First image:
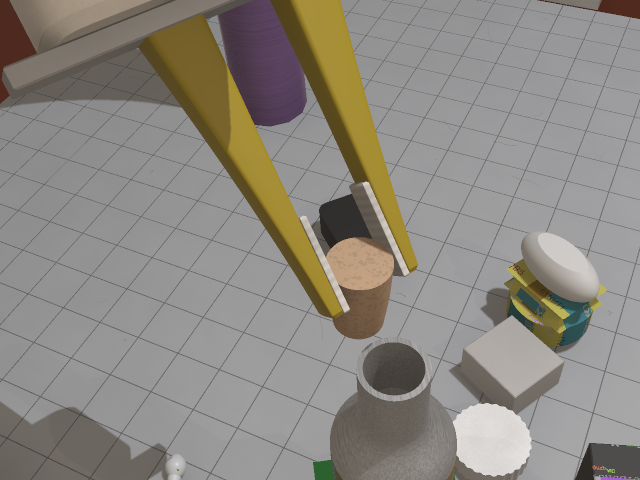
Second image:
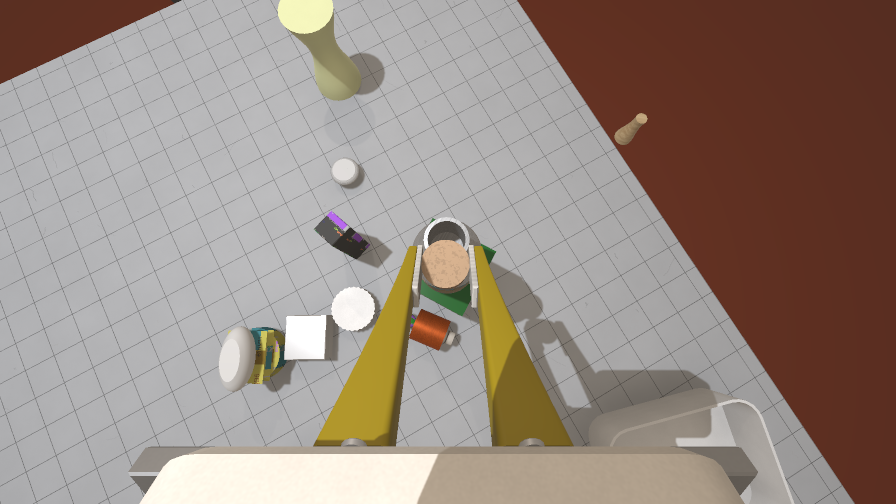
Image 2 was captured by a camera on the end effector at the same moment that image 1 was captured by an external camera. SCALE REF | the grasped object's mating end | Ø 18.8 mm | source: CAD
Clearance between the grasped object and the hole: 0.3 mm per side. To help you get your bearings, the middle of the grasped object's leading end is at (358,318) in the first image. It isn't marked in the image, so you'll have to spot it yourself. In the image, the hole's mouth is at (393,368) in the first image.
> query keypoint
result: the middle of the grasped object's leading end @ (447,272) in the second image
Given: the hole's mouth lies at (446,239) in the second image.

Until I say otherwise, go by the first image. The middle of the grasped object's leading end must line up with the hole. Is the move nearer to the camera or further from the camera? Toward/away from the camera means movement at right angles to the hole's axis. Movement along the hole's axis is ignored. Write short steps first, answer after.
Bottom at (358,318), hole at (393,368)
Gap along the axis ≈ 7.2 mm
Pushed straight in, it lands at (358,331)
Its miss has a component of 36.8 px further from the camera
Scale that way ≈ 2.65 px/mm
Offset = 36.8 / 2.65 = 13.9 mm
Answer: nearer
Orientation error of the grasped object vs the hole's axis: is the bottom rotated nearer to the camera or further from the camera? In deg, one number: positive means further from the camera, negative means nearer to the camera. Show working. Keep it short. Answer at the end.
If it were straight, the grasped object would be seen about 37° from end-on
It's seen about 36° from end-on
Its top leans 37 - 36 = 1° nearer to the camera, so its bottom points further from the camera
Answer: 1
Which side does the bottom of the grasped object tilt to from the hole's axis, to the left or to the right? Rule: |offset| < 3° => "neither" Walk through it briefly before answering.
Bottom at (358,318)
20 mm back along its center line: (359,278)
If it were straight, that would be at (356,277)
The difference has a component of 2.7 px to the right
At about 3.39 px/mm, that's 2.7 / 3.39 = 0.8 mm
Its top leans asin(0.8 / 20) = 2° that way, so its bottom points to the left
Answer: neither
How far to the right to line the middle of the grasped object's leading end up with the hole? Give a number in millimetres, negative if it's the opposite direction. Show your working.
Bottom at (358,318), hole at (393,368)
Gap along the axis ≈ 7.2 mm
Pushed straight in, it lands at (358,331)
Its miss has a component of 34.4 px to the left
Scale that way ≈ 3.19 px/mm
Offset = 34.4 / 3.19 = 10.8 mm
Answer: 10.8
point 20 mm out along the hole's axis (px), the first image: (394,329)
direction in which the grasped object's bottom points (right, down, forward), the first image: [0.02, 0.66, 0.75]
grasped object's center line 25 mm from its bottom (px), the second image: (445,264)
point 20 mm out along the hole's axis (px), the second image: (446,230)
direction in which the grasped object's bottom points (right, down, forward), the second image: [0.02, 0.19, 0.98]
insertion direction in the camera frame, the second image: [0.00, 0.16, 0.99]
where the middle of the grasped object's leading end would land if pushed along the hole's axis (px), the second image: (447,274)
